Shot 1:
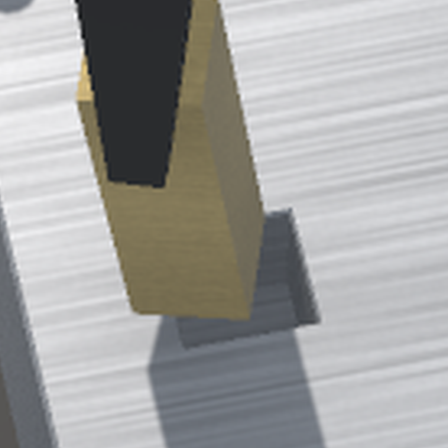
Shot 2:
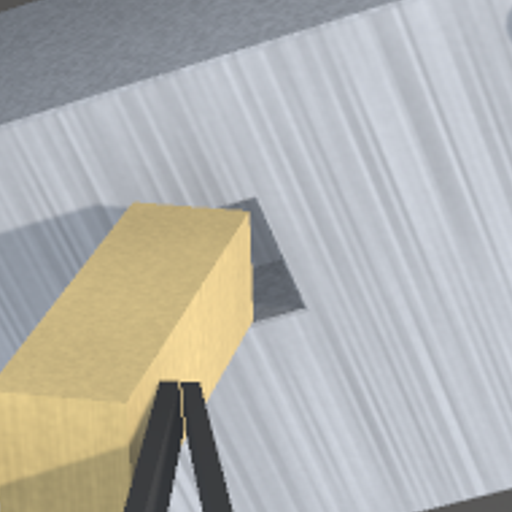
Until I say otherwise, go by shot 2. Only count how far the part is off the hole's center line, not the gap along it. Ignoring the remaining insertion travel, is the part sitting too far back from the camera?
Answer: No.
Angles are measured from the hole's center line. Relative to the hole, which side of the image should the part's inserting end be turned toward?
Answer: Left
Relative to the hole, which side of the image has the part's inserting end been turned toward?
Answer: Right
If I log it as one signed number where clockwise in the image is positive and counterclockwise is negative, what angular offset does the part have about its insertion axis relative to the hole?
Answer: 20°
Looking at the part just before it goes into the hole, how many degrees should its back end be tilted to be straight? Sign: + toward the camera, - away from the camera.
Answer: -4°
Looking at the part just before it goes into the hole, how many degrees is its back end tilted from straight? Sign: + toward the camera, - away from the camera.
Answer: +4°
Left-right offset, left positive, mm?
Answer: 2.5 mm
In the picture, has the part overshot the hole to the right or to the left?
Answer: It has overshot to the left.
